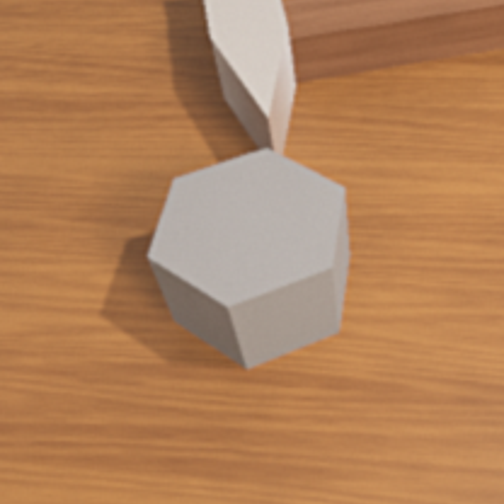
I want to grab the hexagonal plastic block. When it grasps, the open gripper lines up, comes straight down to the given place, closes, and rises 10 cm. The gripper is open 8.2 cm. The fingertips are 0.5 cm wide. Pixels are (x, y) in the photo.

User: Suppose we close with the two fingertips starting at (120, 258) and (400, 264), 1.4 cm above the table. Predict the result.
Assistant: It's held firmly, and lifts cleanly.
